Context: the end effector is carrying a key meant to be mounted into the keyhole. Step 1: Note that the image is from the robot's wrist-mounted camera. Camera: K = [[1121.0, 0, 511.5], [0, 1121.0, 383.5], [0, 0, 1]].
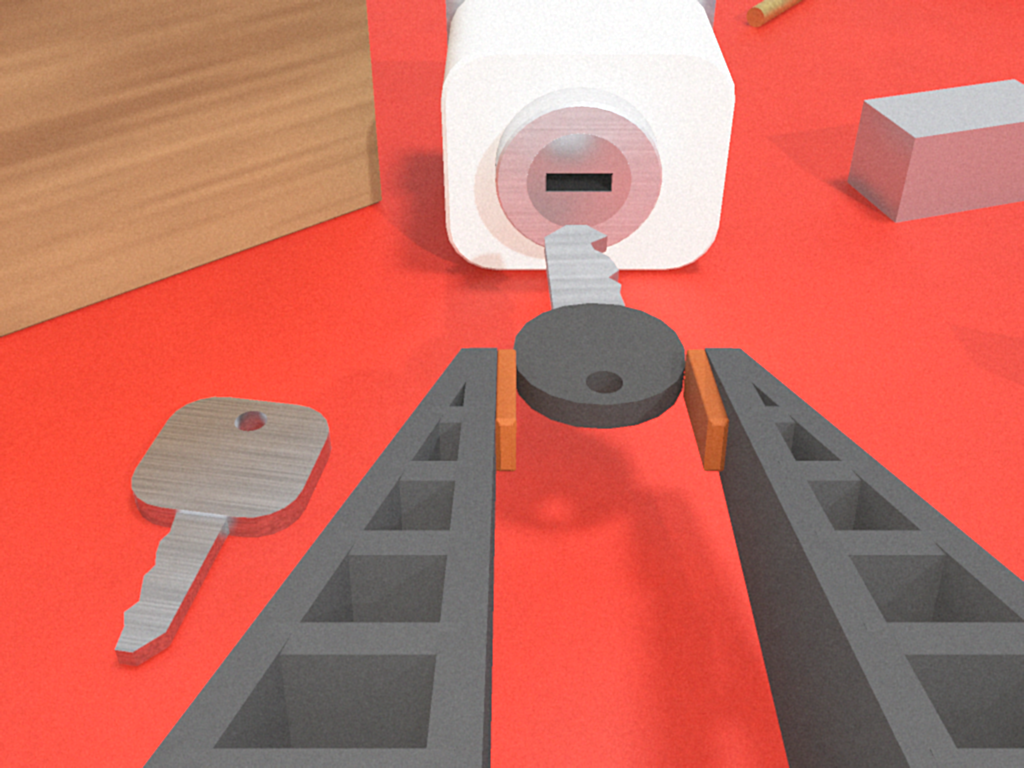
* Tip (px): (575, 232)
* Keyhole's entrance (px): (578, 182)
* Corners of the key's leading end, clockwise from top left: (566, 225), (585, 224), (585, 240), (565, 240)
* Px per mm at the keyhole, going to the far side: 6.4
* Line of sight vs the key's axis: 30°
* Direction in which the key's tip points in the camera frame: [-0.04, -0.61, 0.79]
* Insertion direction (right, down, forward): [0.00, -0.61, 0.79]
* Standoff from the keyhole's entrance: 12.1 mm
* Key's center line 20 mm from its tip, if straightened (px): (583, 317)
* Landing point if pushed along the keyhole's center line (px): (571, 189)

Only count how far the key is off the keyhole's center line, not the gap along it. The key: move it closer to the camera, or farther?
Closer

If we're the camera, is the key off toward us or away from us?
away from us

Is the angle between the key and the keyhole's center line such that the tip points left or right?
Left
